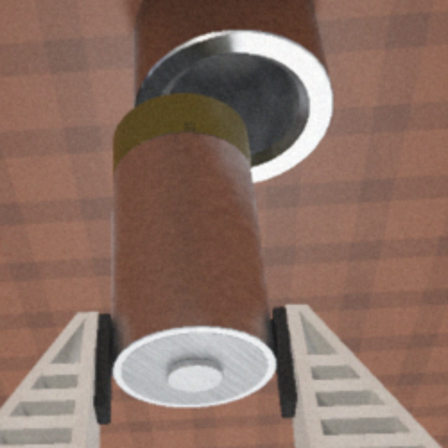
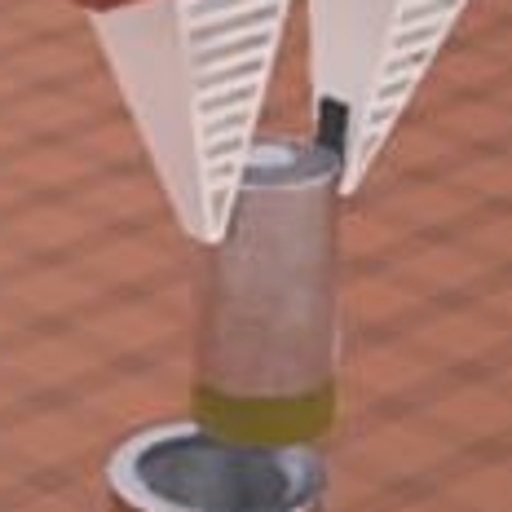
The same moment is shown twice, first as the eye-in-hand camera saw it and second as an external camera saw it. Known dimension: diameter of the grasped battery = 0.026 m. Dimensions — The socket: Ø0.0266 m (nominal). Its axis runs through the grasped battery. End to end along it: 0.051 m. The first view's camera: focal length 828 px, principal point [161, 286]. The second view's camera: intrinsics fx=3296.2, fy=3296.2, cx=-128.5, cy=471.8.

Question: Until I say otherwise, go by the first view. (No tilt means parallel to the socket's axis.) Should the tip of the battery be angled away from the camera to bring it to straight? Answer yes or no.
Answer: yes
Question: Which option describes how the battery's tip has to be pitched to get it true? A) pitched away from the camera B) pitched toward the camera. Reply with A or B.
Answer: A
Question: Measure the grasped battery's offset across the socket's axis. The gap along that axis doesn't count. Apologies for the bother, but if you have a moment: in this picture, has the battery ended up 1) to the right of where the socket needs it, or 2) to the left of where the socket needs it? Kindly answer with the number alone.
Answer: 2
